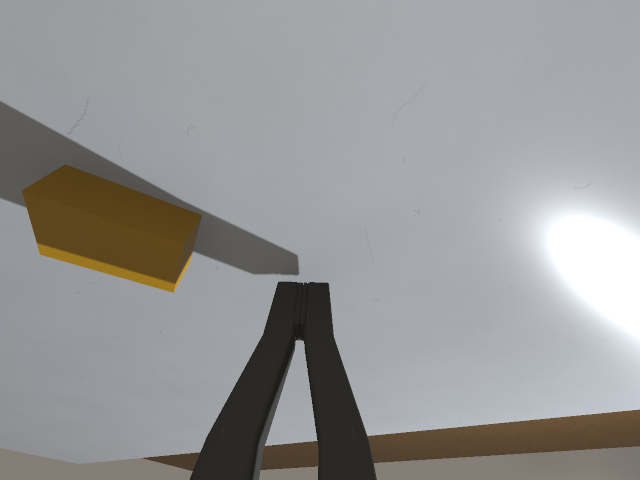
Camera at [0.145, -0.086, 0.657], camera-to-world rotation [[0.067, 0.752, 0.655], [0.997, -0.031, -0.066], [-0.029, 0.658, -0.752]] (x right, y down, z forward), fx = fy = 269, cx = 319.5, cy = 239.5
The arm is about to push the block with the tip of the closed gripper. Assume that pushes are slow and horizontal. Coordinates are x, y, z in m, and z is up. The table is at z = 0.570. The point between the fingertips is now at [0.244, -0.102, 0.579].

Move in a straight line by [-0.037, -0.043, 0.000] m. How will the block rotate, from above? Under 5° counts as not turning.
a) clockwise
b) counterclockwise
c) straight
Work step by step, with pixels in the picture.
The push goes from [303, 291] to [181, 233].
In the picture, it goes mostly left.
The center of mass is at [124, 234].
The push's line passes above the center of mass.
Pushing left, above the center of mass, turns it counterclockwise.
Answer: b

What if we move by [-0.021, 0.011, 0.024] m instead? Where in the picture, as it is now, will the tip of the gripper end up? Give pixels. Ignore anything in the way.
[322, 309]

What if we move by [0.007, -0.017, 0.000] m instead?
[271, 301]

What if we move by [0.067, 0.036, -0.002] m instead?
[372, 355]
